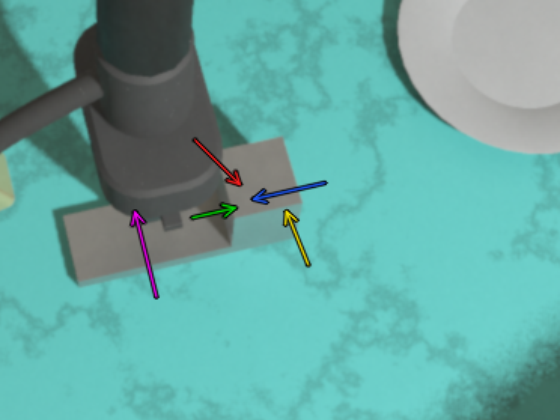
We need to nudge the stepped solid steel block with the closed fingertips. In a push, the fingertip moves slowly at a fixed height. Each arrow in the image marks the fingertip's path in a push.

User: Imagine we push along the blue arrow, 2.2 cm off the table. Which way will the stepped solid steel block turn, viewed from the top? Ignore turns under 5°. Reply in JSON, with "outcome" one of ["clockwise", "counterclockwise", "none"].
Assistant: {"outcome": "none"}
